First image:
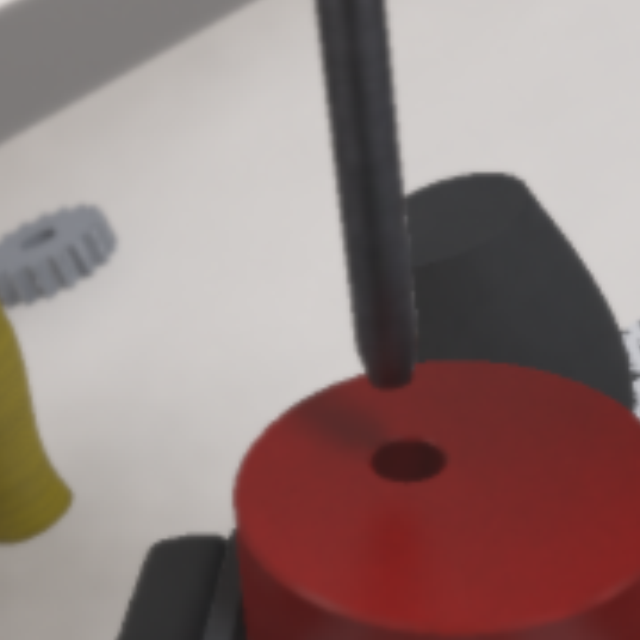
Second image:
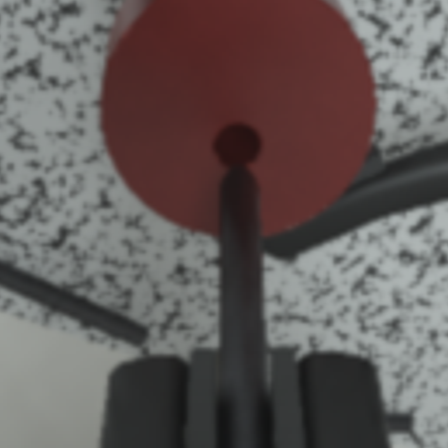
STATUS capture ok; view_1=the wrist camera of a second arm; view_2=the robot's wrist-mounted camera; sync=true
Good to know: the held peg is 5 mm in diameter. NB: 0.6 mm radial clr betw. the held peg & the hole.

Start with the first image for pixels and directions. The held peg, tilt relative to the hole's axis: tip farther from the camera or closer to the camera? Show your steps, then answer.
Tip at [390, 380]
20 mm back along its center line: [364, 134]
If it were straight, that would be at [383, 142]
The difference has a component of 9.5 px farther from the camera
At about 5.28 px/mm, that's 9.5 / 5.28 = 1.8 mm
Its back end leans asin(1.8 / 20) = 5° that way, so its tip points closer to the camera
So: Closer

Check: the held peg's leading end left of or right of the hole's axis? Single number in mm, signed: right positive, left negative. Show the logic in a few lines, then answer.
Tip at [390, 380], hole at [408, 458]
Gap along the axis ≈ 6.9 mm
Pushed straight in, it lands at [393, 451]
Its miss has a component of 14.8 px left
Scale that way ≈ 12.22 px/mm
Offset = 14.8 / 12.22 = 1.2 mm
So: -1.2

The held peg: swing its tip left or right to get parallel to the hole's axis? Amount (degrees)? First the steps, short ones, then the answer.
Tip at [390, 380]
20 mm back along its center line: [364, 134]
If it were straight, that would be at [383, 142]
The difference has a component of 19.1 px left
At about 13.88 px/mm, that's 19.1 / 13.88 = 1.4 mm
Its back end leans asin(1.4 / 20) = 4° that way, so its tip points right
So: Left, 4 deg

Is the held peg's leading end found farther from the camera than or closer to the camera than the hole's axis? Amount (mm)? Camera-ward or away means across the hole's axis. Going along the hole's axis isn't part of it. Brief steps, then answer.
The first image: tip at [390, 380], hole at [408, 458]
The second image: tip at [239, 176], hole at [237, 146]
Let g be the gap along the axis, d the offset away from the first image's camera, and s the offset to the right in the first image
s ≈ -1.2 mm
In the first image it looks 6.2 mm out along the axis: 0.81 g + 0.58 d = 6.2
In the second image it looks -0.4 mm across the axis (right is positive): -0.93 d - 0.36 s = -0.4
Solving: g = 7.0 mm, d = 0.9 mm
So: Farther, 0.9 mm
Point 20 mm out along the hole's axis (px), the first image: [402, 235]
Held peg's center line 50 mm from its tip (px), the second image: [244, 426]
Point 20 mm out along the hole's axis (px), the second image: [247, 205]
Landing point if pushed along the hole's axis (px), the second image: [236, 157]

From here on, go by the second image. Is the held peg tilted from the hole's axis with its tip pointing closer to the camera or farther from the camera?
Closer
